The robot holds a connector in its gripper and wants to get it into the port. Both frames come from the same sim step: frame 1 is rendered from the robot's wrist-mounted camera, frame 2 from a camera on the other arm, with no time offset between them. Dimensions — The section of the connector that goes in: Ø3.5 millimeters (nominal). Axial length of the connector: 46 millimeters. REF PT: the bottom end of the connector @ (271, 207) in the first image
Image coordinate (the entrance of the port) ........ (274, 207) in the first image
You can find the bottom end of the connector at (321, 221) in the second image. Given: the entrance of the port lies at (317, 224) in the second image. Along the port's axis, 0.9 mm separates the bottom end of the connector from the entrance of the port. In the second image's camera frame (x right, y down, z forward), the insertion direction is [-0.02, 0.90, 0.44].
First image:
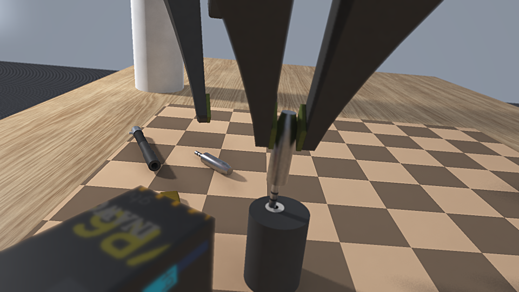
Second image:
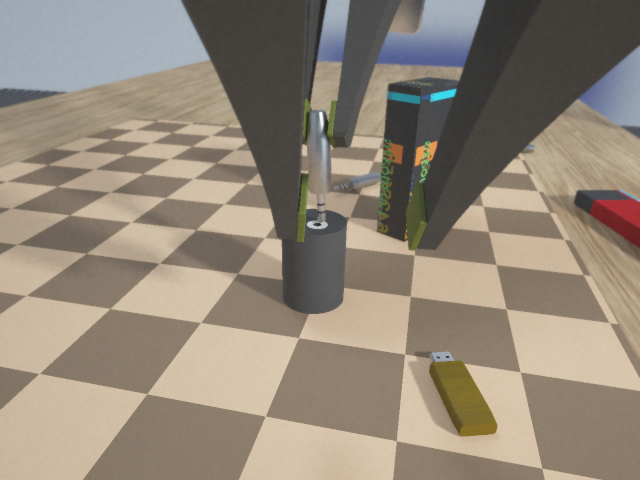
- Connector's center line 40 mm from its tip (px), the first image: (286, 126)
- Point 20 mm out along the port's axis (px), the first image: (279, 168)
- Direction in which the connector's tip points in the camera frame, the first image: [-0.14, 0.92, 0.37]
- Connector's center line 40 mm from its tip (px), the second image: (318, 127)
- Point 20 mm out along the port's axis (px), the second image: (318, 179)
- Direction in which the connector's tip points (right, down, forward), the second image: [0.04, 0.90, 0.42]
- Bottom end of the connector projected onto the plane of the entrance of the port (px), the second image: (321, 223)
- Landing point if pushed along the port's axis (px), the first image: (271, 208)
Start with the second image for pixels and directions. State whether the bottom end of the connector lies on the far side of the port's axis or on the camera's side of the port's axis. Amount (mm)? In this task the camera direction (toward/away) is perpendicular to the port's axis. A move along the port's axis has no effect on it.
Far side, 1.5 mm
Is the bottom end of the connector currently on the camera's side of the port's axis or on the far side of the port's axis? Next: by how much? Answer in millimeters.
Far side, 1.5 mm
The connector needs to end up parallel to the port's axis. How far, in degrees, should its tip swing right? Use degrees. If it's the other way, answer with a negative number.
-3.3
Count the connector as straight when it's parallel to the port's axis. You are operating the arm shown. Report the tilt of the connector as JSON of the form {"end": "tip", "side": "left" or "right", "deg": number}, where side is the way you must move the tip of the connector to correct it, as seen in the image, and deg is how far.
{"end": "tip", "side": "left", "deg": 3.3}
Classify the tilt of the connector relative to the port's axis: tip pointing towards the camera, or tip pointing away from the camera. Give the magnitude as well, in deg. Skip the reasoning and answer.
Towards, 0.8°
